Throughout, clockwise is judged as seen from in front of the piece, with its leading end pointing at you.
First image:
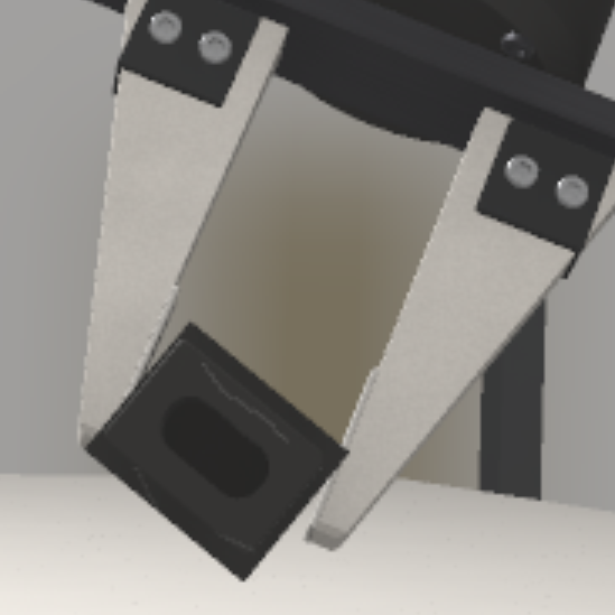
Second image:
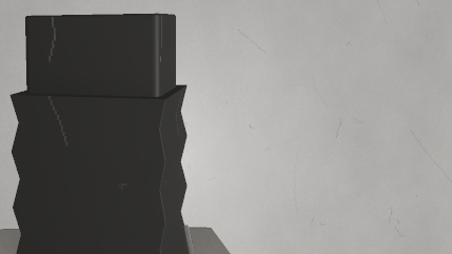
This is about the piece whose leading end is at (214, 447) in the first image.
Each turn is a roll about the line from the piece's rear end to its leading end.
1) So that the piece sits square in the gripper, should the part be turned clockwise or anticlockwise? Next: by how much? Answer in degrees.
Anticlockwise, 17 deg

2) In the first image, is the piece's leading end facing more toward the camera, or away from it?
Toward
